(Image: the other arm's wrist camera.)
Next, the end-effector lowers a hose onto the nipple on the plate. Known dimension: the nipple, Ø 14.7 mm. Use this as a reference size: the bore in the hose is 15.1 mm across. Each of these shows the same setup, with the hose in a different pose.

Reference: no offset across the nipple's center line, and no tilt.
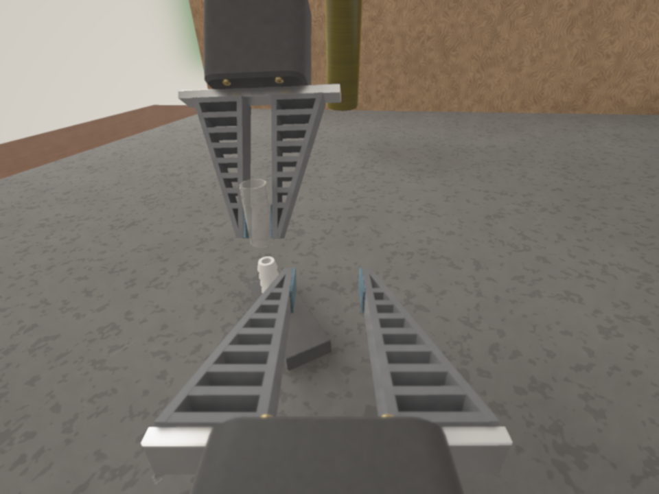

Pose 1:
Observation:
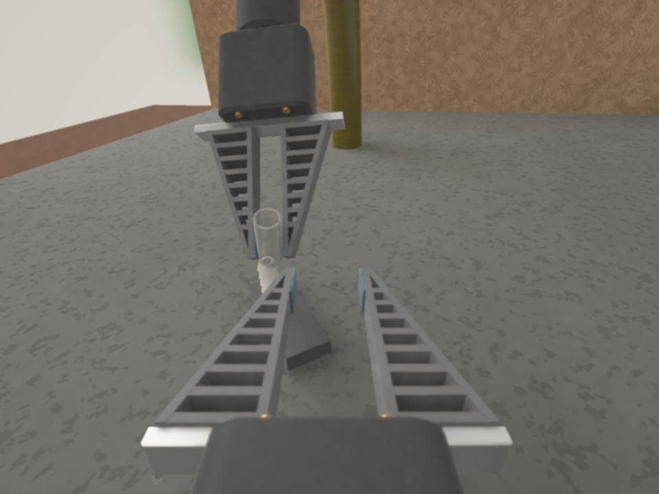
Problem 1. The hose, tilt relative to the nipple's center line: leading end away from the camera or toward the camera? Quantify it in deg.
22° away
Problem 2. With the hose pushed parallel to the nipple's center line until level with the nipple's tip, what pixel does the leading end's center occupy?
(271, 262)

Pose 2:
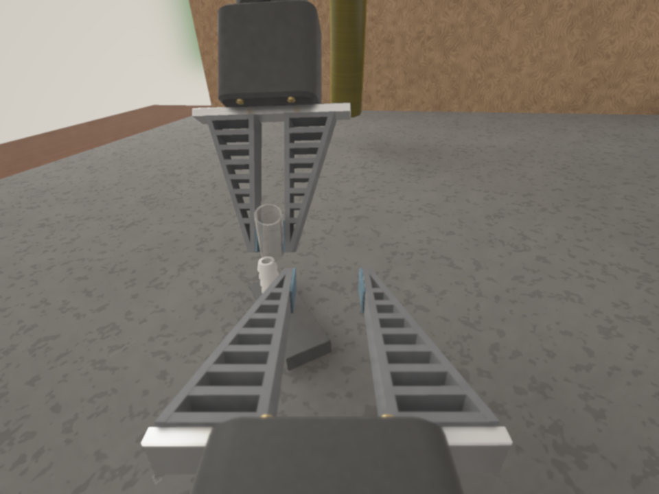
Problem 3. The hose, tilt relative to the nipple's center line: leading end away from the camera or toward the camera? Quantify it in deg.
25° away
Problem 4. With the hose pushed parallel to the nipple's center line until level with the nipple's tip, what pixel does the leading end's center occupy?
(273, 259)

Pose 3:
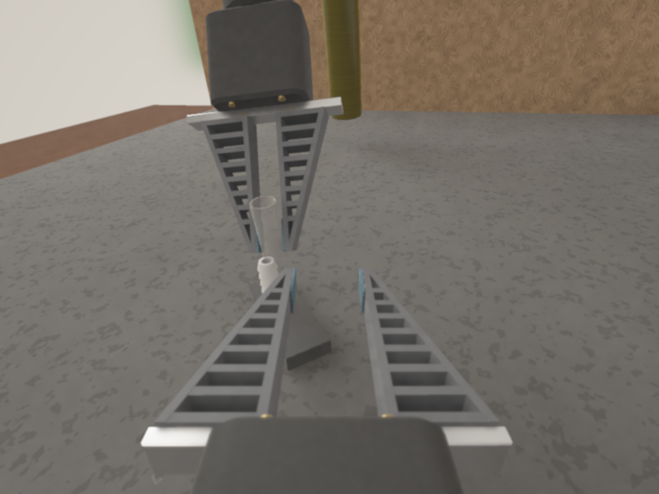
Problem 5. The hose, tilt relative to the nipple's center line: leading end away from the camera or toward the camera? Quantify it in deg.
4° away
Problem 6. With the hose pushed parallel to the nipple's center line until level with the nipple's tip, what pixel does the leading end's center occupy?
(276, 260)

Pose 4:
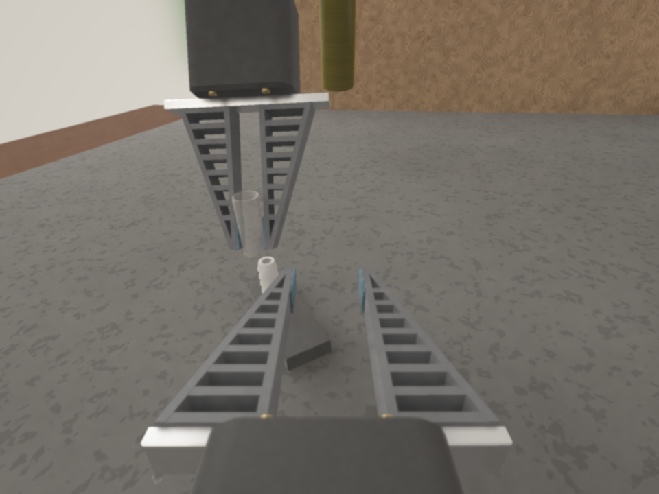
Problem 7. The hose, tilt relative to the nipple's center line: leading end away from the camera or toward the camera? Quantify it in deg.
0°
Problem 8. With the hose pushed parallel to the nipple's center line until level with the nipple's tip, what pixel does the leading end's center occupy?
(258, 261)

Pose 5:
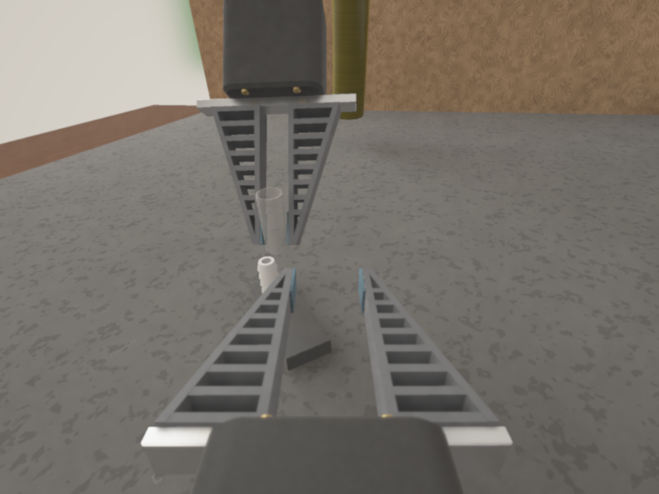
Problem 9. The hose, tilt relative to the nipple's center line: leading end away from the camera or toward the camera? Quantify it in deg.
5° away
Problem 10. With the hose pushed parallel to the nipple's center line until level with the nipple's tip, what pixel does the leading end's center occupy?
(280, 260)

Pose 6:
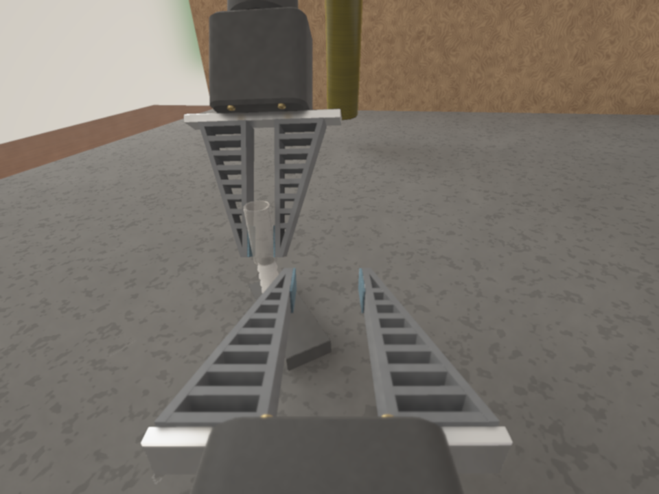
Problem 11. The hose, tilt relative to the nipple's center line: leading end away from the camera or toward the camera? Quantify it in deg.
0°
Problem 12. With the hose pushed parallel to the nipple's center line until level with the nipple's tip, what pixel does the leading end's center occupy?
(266, 260)

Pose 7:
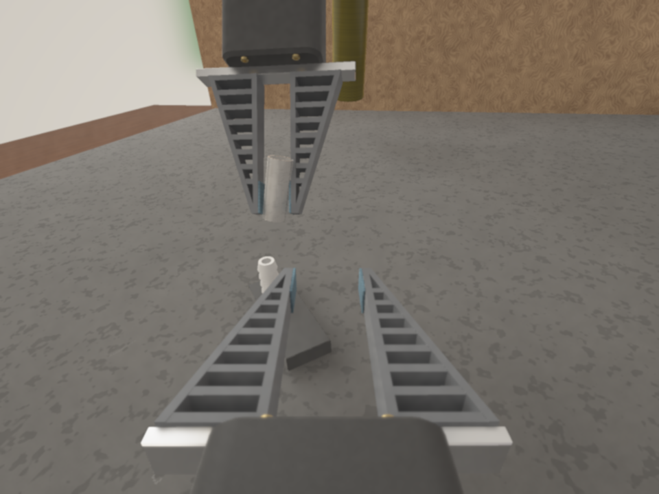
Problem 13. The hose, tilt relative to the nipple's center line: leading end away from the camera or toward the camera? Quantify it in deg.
7° toward
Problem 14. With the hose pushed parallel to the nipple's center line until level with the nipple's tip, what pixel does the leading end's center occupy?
(279, 251)
